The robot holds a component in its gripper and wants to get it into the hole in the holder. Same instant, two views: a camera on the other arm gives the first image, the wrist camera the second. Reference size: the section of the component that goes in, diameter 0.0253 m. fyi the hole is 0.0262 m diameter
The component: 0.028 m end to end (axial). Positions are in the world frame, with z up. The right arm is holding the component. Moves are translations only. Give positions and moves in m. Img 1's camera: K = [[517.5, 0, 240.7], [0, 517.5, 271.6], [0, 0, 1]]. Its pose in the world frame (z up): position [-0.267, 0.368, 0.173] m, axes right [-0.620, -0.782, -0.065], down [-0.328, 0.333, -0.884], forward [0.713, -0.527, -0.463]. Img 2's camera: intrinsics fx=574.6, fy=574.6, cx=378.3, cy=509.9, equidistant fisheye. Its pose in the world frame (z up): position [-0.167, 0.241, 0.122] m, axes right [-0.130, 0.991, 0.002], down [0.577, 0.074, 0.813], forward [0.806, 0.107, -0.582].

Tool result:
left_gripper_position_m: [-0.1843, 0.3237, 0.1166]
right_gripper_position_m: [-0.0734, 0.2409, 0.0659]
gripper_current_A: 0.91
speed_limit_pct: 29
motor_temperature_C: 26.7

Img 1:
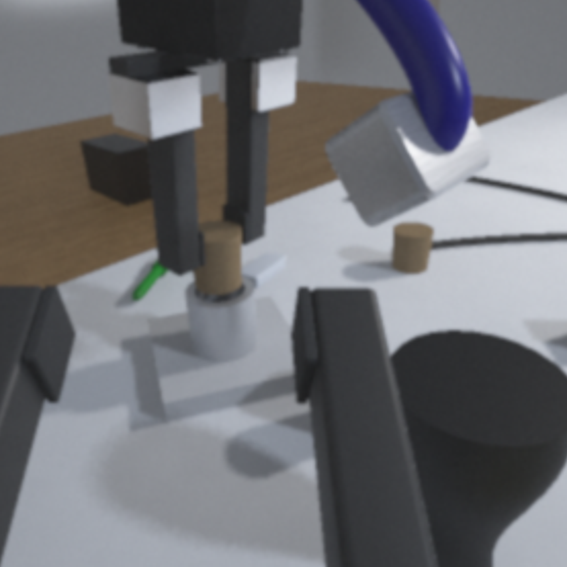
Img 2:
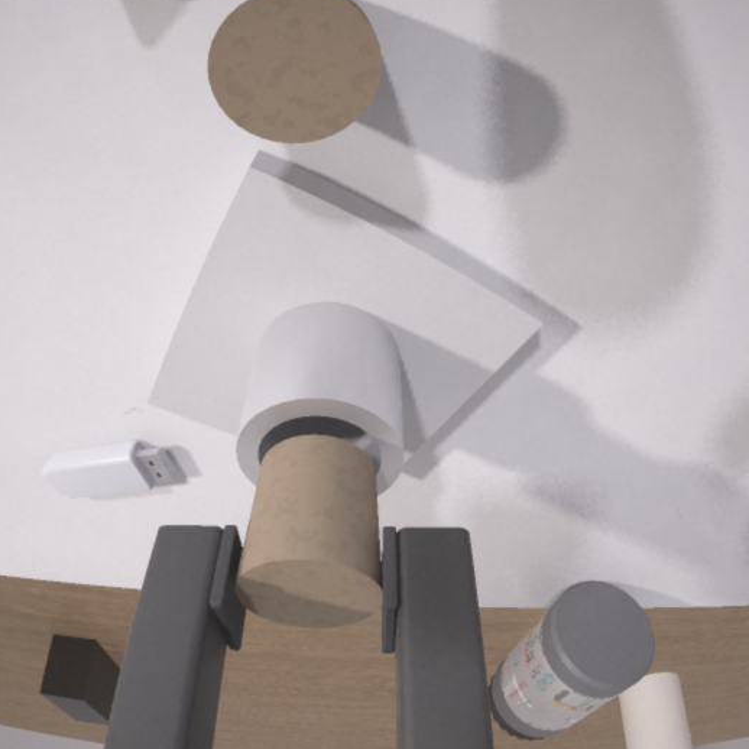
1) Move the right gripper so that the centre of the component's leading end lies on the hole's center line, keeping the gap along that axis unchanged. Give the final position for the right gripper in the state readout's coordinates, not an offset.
[-0.0737, 0.2409, 0.0659]

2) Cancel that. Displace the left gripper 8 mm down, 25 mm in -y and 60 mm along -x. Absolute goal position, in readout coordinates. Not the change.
[-0.2443, 0.2987, 0.1086]
